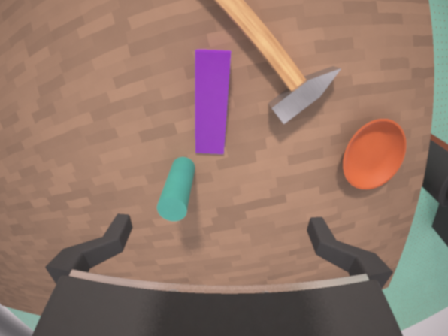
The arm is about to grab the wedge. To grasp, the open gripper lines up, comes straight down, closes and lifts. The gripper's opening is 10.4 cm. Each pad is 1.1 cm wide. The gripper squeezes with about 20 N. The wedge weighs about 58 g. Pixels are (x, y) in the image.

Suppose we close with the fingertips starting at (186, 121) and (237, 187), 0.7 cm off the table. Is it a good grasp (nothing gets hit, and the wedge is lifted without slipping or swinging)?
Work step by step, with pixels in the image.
Way in: clear.
The fingers overlap it by 0.4 cm from their tips.
They only catch its edge, so the first finger pushes it aside.
Answer: No
